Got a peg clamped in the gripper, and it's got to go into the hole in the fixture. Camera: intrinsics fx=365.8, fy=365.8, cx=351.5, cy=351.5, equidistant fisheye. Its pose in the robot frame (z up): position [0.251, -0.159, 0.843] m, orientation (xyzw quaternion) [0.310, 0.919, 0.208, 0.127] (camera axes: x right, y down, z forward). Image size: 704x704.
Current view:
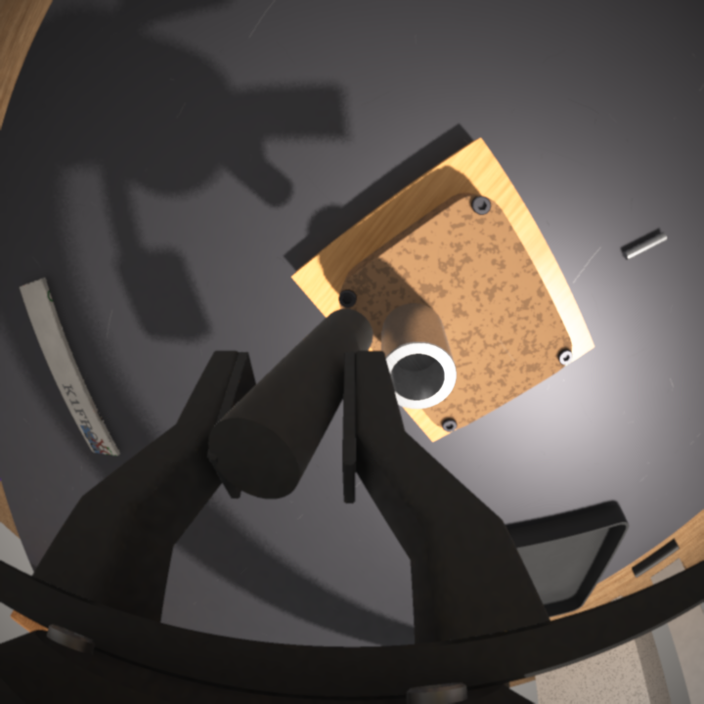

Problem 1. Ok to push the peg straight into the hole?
No. Tilt the peg's back end 7.2° right and 5.7° away from the camera, pivoting on its tip. Move the peg 20.1 mm right and 14.7 mm away from the camera. Then push it straight in.
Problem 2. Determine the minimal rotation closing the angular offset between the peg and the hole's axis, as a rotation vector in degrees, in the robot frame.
[-9, -2, 0]
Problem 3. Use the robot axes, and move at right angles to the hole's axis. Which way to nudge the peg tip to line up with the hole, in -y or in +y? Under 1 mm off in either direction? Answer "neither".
+y
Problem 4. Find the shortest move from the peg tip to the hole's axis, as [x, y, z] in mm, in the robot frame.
[-6.4, 24.1, 0.0]
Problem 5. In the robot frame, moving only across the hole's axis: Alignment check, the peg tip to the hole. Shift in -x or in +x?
-x
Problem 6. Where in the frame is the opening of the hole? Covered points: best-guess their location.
x=417, y=377
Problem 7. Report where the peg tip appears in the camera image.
x=346, y=334
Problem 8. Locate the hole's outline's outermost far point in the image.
x=415, y=400
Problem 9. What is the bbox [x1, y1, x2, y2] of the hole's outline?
[389, 353, 445, 400]
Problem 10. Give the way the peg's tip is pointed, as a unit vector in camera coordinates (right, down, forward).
[0.23, -0.36, 0.90]
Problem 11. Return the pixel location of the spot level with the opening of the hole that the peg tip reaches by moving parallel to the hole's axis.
x=348, y=327
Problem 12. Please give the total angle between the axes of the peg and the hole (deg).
9.2
